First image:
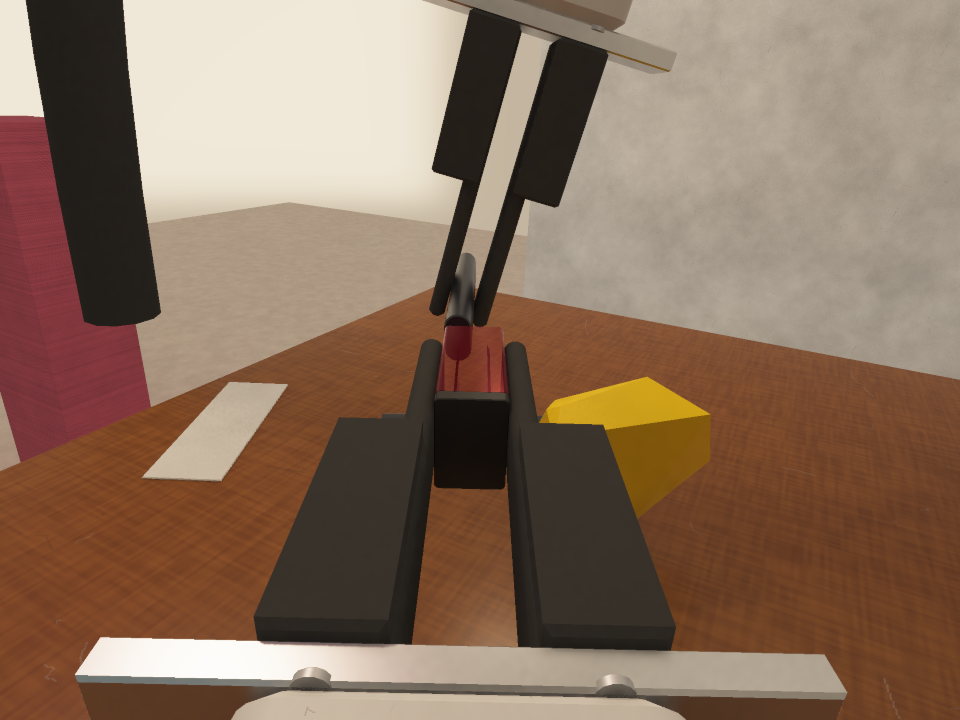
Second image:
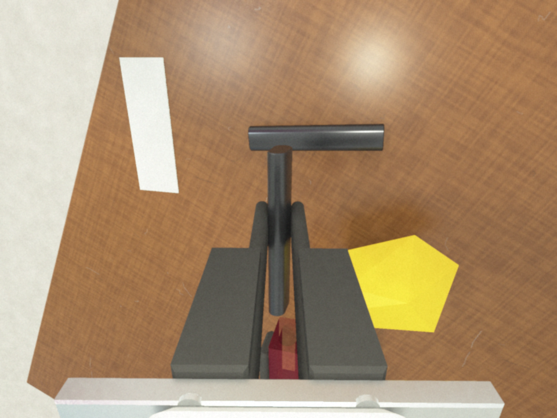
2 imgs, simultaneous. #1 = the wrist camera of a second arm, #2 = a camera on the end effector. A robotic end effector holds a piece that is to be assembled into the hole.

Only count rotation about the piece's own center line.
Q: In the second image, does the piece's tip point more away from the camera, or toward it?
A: Away

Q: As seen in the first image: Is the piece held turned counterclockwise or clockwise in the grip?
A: Counterclockwise
